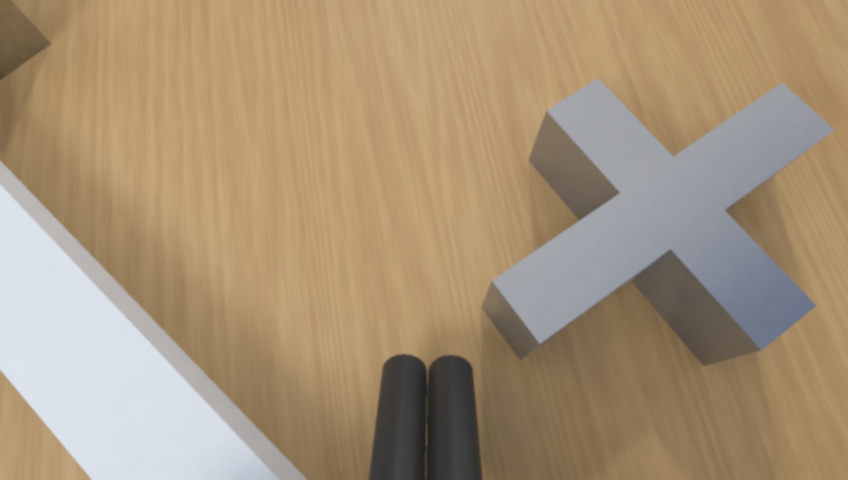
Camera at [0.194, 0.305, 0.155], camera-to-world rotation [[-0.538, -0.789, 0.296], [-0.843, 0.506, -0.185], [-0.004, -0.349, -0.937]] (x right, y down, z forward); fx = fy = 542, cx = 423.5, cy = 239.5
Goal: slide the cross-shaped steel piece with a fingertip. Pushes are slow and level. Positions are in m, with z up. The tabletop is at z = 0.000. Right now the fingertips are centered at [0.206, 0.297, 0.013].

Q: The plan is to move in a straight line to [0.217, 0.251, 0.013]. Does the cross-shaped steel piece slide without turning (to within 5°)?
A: No.

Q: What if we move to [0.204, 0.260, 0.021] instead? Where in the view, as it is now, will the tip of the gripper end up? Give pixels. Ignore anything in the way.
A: [554, 300]
